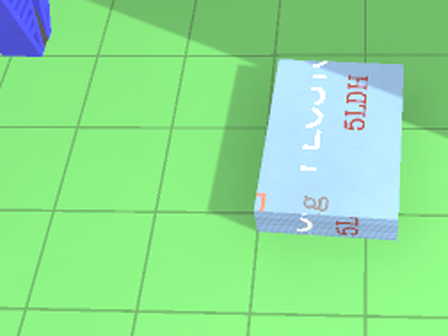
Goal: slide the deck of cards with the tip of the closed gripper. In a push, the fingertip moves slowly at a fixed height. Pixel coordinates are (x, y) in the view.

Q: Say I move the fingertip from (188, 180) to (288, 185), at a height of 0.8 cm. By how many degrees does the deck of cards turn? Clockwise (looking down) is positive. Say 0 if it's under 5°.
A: -14
